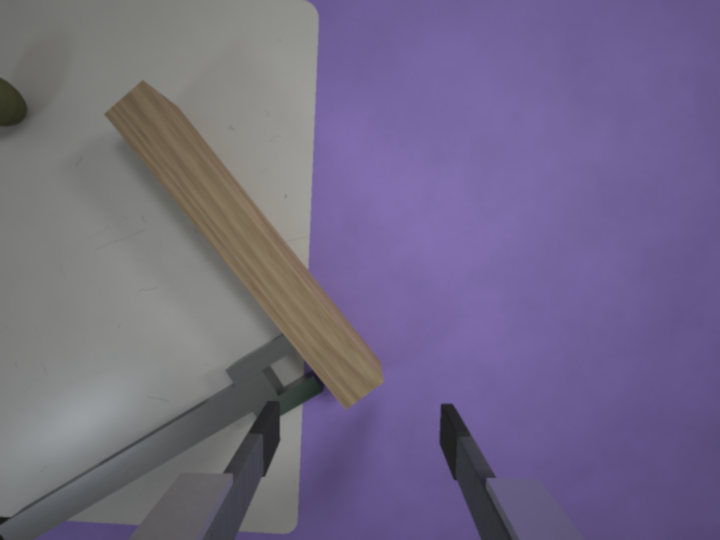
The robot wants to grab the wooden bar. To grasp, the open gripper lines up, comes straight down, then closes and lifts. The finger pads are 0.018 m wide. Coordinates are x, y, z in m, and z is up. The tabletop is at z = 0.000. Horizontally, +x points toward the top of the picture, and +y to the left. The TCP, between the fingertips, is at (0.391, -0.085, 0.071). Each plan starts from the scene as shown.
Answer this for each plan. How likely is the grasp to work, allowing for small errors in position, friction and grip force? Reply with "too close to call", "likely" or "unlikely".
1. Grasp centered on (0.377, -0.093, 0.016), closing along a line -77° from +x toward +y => unlikely
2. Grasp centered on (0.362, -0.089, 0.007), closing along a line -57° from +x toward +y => unlikely
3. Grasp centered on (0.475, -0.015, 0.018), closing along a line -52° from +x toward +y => likely
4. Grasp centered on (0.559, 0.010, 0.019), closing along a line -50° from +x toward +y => unlikely
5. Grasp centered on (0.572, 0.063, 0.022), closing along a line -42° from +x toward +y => unlikely
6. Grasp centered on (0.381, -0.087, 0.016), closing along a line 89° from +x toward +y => unlikely
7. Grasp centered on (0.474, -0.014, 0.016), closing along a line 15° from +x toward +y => unlikely
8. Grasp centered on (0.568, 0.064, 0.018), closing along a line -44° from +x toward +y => too close to call
